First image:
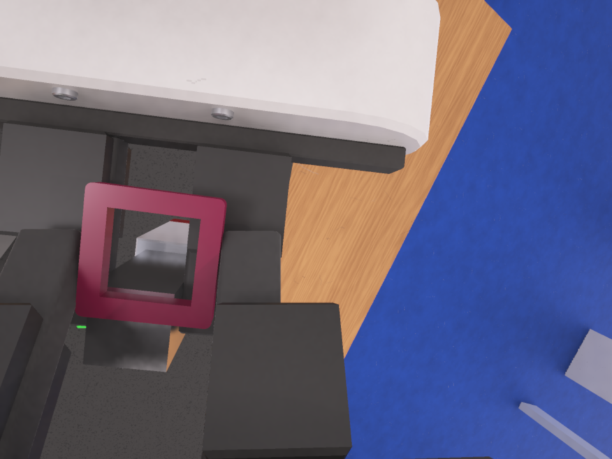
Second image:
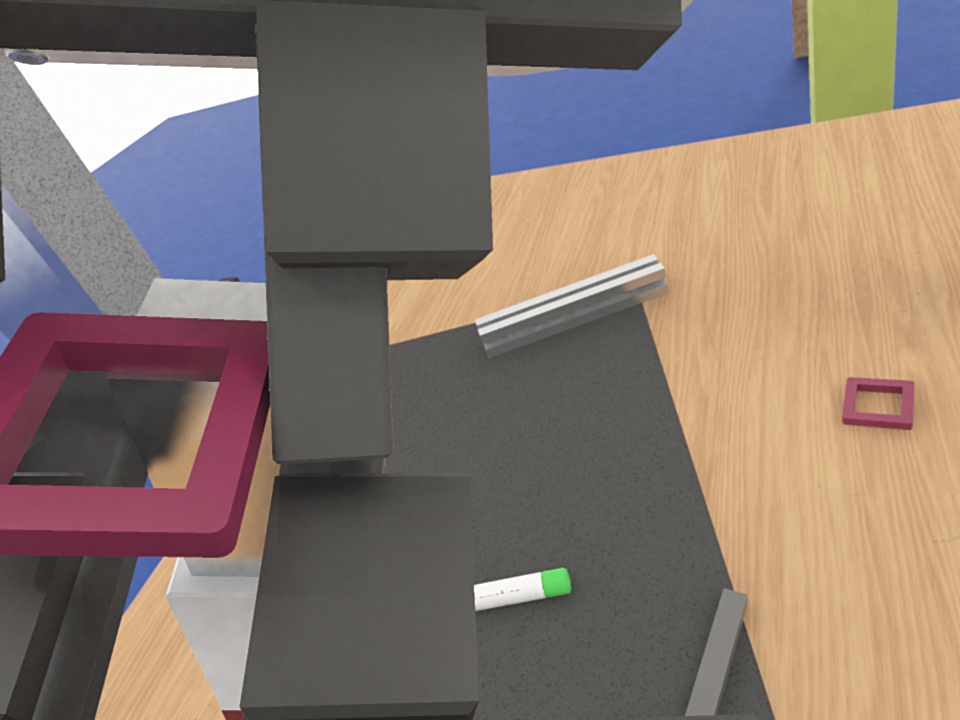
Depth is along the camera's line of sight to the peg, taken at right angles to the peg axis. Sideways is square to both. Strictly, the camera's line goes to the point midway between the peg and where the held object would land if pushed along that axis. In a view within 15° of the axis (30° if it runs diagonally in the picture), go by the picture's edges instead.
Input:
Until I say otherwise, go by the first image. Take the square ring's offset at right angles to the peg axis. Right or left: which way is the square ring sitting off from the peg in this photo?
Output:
right

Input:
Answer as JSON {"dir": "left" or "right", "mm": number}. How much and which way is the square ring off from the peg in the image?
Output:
{"dir": "right", "mm": 6.9}

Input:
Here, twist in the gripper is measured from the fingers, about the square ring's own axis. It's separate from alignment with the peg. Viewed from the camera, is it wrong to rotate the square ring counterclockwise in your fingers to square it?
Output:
No

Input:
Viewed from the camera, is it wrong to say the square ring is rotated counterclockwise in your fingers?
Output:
Yes

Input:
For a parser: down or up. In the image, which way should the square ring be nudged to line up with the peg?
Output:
down
